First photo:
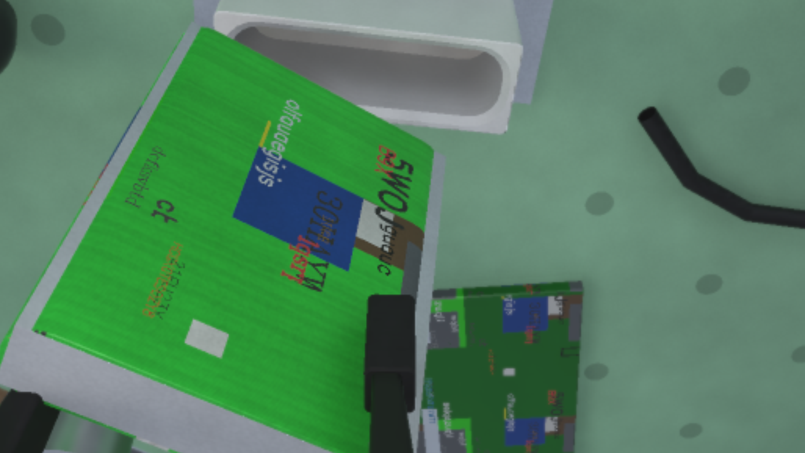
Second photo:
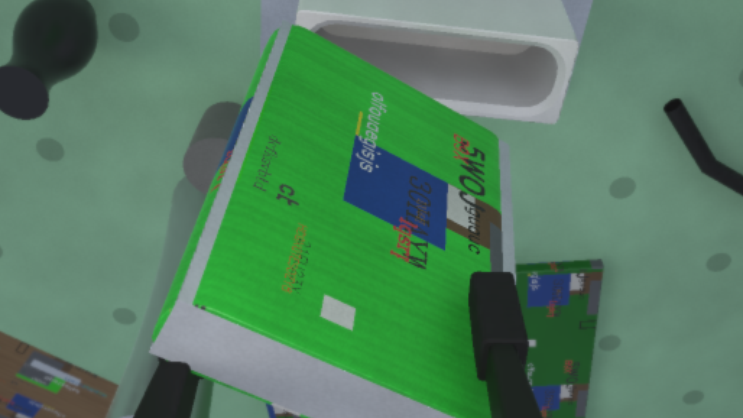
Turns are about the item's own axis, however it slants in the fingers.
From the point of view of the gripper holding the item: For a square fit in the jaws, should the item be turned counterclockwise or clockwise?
Counterclockwise
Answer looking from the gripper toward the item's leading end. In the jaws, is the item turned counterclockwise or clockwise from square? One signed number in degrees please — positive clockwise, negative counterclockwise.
28
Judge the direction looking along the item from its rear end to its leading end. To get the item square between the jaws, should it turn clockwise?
No
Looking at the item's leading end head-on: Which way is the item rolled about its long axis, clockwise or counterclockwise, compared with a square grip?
Counterclockwise
